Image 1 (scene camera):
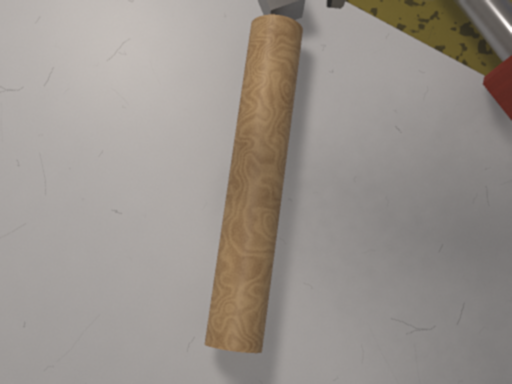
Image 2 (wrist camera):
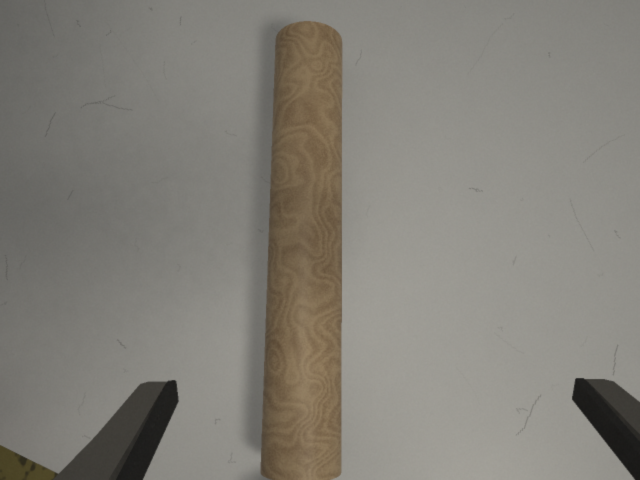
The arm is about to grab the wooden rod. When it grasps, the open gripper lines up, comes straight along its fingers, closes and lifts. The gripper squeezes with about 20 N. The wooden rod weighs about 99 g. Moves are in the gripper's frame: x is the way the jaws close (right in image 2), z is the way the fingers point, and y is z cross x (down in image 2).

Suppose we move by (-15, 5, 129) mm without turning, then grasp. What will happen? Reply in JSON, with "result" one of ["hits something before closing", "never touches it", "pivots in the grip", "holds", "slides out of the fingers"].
{"result": "holds"}

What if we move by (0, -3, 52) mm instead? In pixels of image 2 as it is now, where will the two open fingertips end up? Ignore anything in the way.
(224, 281) and (491, 279)

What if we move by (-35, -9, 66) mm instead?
(125, 247) and (372, 245)

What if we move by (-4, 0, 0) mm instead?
(159, 390) and (553, 387)

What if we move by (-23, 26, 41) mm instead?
(150, 384) and (418, 383)
